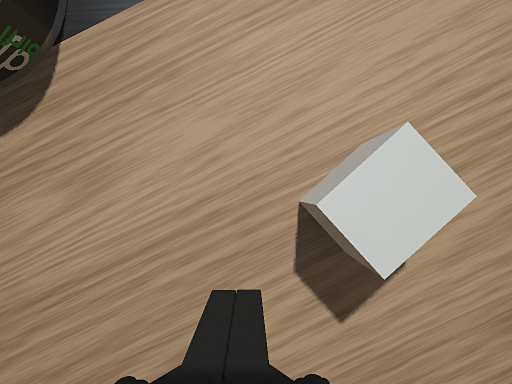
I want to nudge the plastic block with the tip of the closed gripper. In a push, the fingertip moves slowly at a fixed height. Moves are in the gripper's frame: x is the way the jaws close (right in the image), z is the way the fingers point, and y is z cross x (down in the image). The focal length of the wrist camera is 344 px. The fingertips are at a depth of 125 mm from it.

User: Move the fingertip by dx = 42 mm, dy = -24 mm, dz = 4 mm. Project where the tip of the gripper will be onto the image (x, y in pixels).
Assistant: (352, 241)

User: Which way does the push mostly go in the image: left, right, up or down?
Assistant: right

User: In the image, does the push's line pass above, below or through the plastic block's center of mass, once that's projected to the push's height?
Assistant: Below it

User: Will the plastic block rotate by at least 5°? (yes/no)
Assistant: yes
